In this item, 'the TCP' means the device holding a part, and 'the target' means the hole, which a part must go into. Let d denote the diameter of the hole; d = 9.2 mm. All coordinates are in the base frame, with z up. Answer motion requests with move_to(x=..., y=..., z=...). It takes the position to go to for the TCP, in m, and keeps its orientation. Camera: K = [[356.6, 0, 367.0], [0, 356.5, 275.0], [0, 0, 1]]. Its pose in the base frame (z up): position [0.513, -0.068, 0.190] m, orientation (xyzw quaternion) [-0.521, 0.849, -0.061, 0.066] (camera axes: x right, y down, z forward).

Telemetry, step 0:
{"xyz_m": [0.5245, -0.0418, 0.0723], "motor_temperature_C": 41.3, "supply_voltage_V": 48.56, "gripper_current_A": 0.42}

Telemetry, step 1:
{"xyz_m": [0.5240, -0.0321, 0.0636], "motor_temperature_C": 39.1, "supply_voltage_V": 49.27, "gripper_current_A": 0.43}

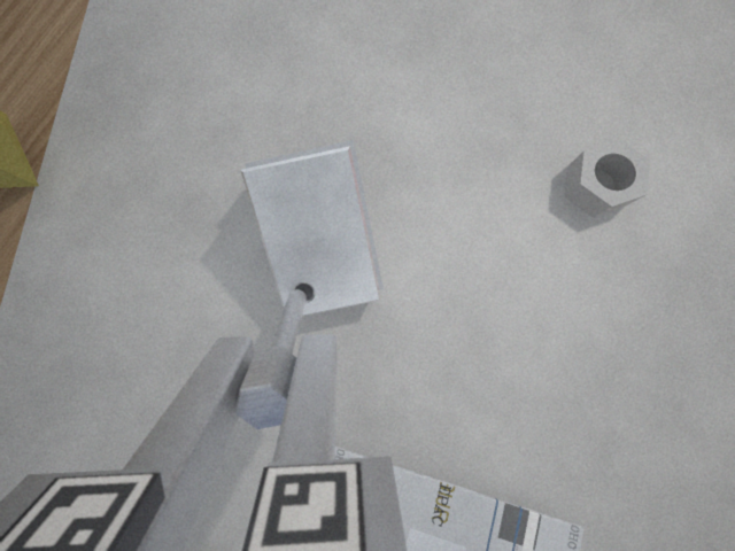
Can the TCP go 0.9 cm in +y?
move_to(x=0.5240, y=-0.0231, z=0.0636)

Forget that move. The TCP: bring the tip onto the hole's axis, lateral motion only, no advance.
move_to(x=0.5238, y=-0.0351, z=0.0639)

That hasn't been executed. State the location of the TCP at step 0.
[0.5245, -0.0418, 0.0723]

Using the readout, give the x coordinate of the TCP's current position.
0.5240
